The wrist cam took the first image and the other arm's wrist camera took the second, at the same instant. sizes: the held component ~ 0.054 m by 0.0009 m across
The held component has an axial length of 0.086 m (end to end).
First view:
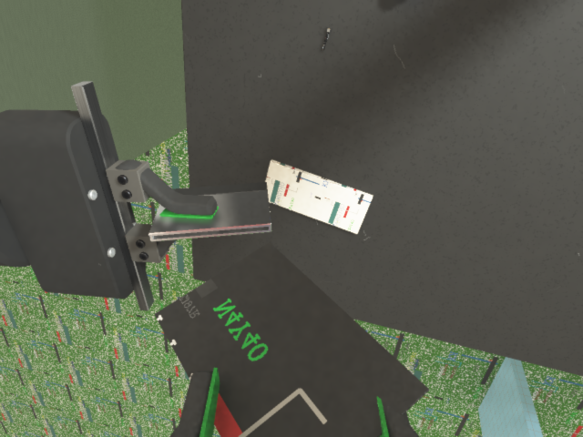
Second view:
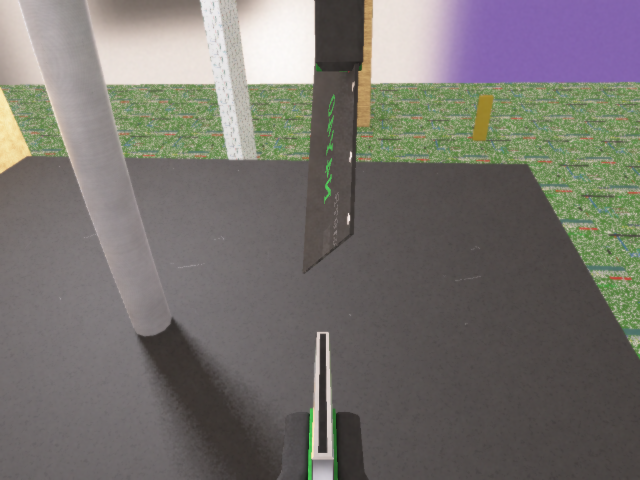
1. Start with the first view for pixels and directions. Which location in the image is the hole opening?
(211, 232)
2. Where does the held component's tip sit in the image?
(215, 276)
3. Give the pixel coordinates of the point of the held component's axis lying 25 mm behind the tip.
(244, 313)
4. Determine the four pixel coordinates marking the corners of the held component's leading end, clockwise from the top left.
(157, 311), (266, 243), (267, 244), (158, 313)
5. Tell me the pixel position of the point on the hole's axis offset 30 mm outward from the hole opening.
(206, 271)
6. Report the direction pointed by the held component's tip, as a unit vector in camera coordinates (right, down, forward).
[-0.57, -0.45, 0.69]
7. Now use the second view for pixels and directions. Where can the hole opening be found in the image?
(322, 380)
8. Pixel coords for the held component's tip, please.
(322, 258)
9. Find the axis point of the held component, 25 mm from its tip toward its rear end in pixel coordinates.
(326, 169)
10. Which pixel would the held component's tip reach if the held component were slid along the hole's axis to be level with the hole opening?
(322, 372)
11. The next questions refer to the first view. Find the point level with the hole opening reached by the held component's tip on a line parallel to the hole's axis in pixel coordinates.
(219, 232)
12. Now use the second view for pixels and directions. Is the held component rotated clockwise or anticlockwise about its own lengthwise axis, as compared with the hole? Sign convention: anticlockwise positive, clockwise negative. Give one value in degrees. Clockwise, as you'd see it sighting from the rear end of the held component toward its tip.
12
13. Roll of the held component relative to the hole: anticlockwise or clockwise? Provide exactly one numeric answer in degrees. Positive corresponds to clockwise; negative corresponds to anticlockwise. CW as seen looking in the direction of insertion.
-12
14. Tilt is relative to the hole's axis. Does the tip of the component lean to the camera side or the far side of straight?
It leans to the camera side, by 29°.
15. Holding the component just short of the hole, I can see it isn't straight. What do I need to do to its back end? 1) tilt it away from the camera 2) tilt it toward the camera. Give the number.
2
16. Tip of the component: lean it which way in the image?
Right
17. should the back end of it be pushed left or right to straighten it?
left
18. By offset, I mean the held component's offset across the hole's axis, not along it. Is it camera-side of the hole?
No.
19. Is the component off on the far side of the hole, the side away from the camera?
Yes
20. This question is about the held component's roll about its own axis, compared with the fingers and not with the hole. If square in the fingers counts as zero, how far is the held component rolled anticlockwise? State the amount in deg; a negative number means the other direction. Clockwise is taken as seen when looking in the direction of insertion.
13
